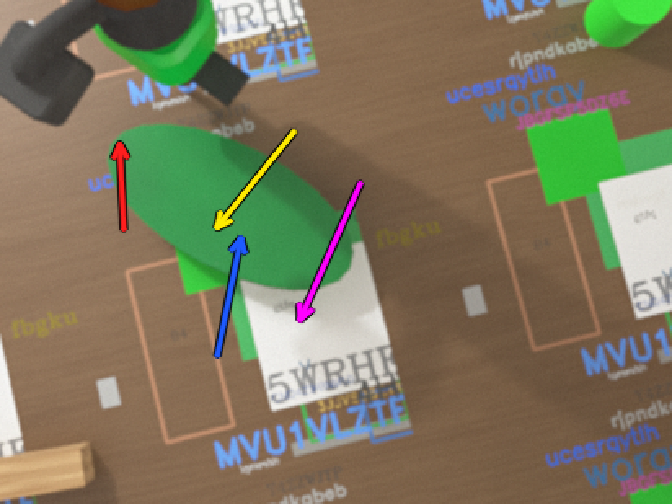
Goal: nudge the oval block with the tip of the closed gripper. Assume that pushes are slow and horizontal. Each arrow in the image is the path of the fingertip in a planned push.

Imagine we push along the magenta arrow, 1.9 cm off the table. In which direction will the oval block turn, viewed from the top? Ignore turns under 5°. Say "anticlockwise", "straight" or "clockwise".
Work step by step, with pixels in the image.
The push goes from (360, 183) to (300, 319).
In the image, it goes mostly down.
The center of mass is at (230, 208).
The push's line passes right of the center of mass.
Pushing down, right of the center of mass, turns it clockwise.
Answer: clockwise
